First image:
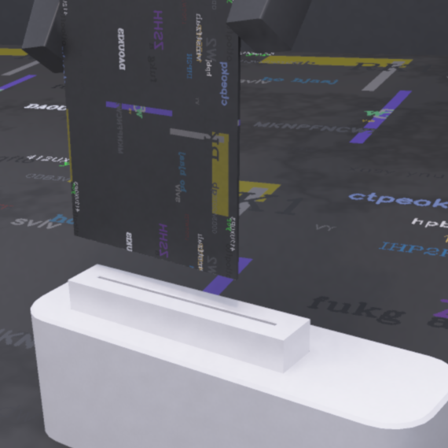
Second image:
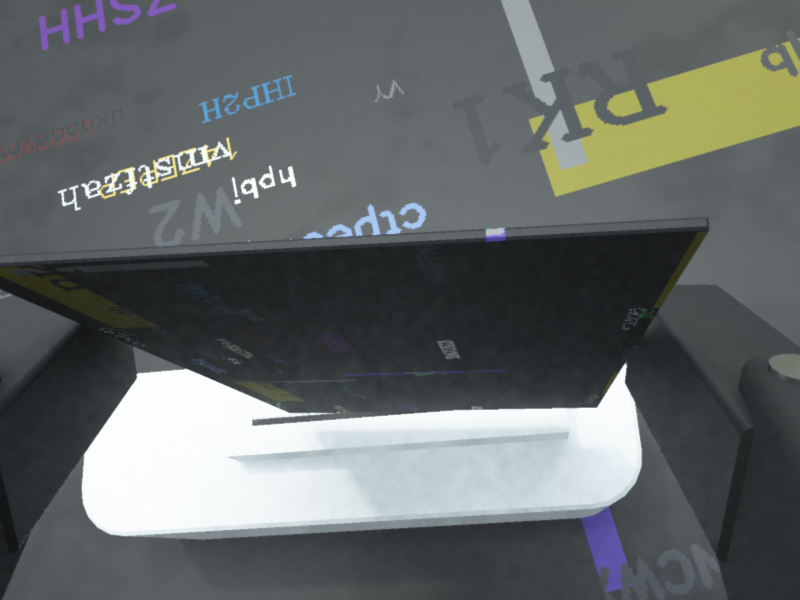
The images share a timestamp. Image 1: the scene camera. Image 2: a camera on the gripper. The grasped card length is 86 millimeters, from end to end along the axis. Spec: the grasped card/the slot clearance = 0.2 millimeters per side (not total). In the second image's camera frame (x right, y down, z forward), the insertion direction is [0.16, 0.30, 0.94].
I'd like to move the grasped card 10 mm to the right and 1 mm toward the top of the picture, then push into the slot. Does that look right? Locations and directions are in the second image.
No. That move goes the wrong way. Tilt the grasped card's back end 2.6° toward the top of the picture, pivoting on its tip. Twist it 3.3° anticlockwise, as seen from its back end. Move the grasped card 10 mm to the left and 1 mm toward the top of the picture. Then guide it straight in.

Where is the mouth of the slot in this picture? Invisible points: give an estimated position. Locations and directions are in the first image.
(181, 298)

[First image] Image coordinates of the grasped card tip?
(150, 256)

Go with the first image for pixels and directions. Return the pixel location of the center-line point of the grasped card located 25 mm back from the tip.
(147, 160)

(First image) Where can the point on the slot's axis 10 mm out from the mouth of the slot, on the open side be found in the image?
(179, 261)

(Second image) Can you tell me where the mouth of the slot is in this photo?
(389, 411)

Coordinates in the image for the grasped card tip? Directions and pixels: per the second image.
(439, 408)

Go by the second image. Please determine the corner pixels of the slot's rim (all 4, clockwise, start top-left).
(256, 418), (529, 397), (530, 404), (256, 425)

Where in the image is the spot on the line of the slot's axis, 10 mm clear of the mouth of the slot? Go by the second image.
(380, 402)

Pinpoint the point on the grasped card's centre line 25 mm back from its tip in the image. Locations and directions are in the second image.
(420, 385)

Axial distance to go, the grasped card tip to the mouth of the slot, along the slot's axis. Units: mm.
9 mm

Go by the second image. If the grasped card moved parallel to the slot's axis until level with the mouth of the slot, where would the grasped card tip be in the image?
(444, 416)

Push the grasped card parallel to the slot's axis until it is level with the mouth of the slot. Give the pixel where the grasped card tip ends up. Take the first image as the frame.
(152, 287)

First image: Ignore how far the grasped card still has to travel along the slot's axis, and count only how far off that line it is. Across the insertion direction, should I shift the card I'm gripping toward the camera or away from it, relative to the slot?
I should shift it toward the camera.
